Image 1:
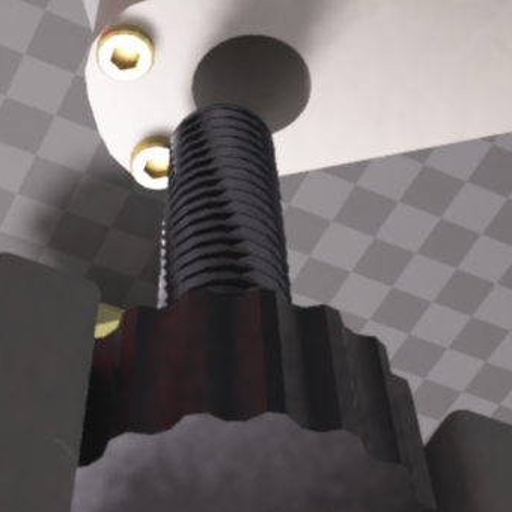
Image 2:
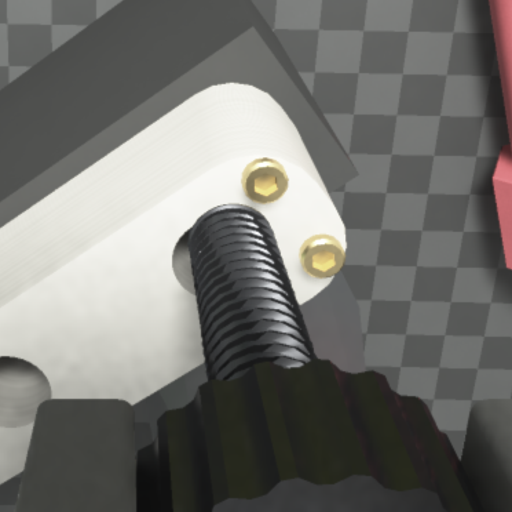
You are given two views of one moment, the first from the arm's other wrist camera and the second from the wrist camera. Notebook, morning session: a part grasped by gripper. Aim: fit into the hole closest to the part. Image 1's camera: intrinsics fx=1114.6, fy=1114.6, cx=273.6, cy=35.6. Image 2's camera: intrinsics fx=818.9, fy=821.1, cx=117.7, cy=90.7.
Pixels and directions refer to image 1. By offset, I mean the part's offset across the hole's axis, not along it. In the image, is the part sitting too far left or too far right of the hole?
Left
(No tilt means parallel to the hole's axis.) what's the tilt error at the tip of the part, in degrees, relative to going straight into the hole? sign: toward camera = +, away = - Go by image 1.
-2°
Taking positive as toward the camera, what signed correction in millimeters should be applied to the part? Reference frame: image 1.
+5 mm
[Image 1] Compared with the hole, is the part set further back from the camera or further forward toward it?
Further back
